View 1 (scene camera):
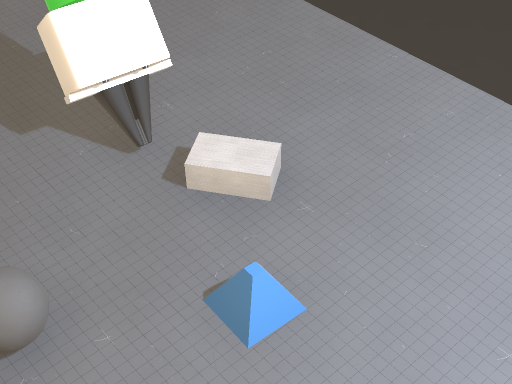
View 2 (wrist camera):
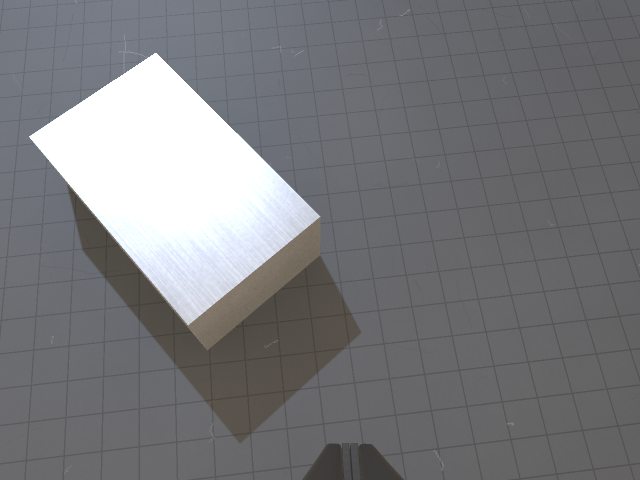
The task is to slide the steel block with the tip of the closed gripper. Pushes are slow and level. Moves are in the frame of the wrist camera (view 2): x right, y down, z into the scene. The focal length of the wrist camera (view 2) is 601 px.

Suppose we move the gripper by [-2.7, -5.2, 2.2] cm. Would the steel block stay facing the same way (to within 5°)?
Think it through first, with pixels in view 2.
The push goes from [349, 460] to [243, 232].
In view 2, it goes mostly up.
The center of mass is at [181, 198].
The push's line passes right of the center of mass.
Pushing up, right of the center of mass, turns it counterclockwise.
Answer: No
